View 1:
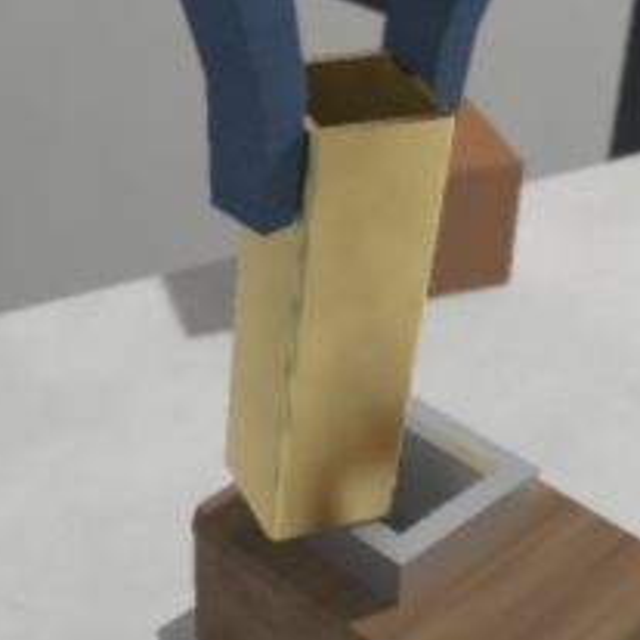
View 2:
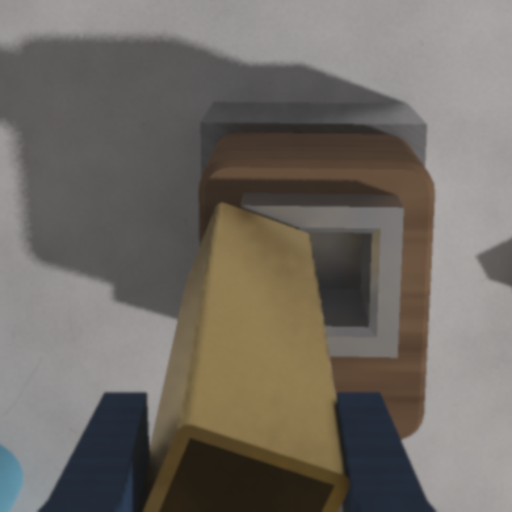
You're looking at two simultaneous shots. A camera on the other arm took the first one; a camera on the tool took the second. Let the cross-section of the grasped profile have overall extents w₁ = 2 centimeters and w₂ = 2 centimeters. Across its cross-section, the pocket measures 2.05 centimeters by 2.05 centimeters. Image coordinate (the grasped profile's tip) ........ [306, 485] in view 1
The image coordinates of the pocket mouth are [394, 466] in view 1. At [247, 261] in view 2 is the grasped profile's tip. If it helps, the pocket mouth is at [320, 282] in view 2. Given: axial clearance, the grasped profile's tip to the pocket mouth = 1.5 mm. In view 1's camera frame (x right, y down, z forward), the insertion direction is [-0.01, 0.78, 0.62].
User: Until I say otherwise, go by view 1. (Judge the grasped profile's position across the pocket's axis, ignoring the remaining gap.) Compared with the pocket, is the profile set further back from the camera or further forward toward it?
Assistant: Further forward
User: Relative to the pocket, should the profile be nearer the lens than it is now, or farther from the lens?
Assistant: Farther
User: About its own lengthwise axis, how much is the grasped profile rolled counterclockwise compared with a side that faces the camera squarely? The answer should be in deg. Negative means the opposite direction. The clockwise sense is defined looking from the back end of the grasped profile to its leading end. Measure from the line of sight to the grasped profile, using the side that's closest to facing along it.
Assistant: 28
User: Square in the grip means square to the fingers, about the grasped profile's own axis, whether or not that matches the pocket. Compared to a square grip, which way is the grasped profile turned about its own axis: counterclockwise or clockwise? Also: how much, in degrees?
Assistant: Clockwise, 21 degrees
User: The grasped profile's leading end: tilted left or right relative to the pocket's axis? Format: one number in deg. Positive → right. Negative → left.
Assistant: -4
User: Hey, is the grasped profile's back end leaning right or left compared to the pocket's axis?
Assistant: Right
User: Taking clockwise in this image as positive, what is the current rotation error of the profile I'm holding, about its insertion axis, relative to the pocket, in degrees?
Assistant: +21°
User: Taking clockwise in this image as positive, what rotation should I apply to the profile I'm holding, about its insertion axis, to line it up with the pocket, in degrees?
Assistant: -21°
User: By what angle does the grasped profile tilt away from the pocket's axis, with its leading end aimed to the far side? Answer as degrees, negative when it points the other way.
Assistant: 0
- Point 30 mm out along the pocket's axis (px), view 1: [406, 304]
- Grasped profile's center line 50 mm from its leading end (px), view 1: [340, 196]
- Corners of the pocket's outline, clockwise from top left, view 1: [301, 464], [390, 410], [487, 467], [398, 527]
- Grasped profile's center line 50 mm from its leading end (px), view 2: [240, 429]
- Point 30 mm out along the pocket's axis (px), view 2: [327, 361]
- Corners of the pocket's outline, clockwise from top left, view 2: [269, 234], [372, 235], [369, 330], [269, 328]
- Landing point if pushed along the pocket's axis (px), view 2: [248, 258]
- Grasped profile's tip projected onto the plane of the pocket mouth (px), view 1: [306, 492]
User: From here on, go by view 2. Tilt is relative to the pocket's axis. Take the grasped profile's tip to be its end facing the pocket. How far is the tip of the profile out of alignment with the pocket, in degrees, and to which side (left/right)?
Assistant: 2 degrees, left
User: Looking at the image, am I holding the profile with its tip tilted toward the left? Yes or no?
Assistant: Yes
